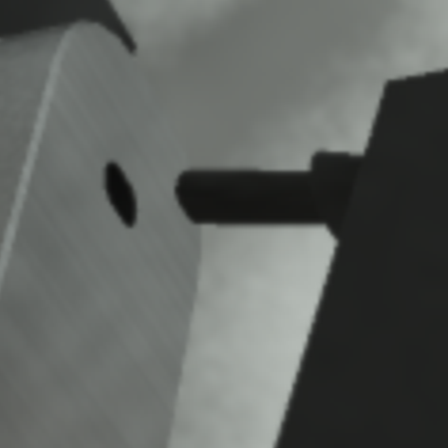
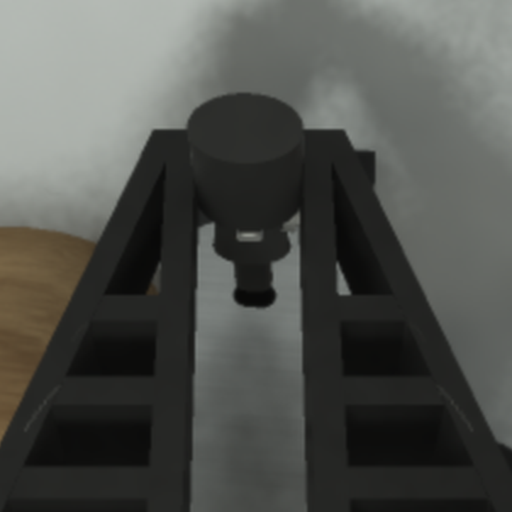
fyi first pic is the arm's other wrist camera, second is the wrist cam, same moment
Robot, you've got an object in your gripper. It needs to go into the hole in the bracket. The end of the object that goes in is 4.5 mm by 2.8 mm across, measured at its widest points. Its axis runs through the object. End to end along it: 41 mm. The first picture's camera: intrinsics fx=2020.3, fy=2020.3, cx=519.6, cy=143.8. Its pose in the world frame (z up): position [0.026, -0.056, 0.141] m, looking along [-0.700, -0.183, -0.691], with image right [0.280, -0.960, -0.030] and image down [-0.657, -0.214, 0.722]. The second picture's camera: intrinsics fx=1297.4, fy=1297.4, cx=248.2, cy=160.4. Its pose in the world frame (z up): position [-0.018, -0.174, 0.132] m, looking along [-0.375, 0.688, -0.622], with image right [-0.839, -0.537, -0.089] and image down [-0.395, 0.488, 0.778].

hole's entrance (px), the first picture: [121, 194]
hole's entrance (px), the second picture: [254, 294]
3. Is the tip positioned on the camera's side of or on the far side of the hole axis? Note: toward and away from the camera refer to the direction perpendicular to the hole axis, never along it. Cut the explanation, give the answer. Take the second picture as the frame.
camera's side
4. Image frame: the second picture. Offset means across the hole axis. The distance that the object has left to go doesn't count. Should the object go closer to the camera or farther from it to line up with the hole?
Farther
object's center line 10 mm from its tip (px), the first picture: [315, 198]
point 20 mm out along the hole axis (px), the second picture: [255, 197]
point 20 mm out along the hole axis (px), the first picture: [384, 145]
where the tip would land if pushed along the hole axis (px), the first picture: [117, 210]
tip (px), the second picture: [253, 280]
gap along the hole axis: 5.6 mm
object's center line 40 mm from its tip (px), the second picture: [245, 132]
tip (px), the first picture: [190, 197]
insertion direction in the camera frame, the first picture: [-0.96, 0.17, 0.22]
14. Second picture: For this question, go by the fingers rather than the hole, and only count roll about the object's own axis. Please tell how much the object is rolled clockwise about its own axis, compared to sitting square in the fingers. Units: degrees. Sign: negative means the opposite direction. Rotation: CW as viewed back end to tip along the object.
2.6
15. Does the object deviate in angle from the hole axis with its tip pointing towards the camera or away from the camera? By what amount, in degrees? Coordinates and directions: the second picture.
away, 13.5°
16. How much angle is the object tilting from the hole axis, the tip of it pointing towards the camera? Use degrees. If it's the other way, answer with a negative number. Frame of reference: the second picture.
-13.5
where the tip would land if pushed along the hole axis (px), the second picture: [253, 305]
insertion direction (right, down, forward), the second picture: [0.00, 0.62, 0.78]
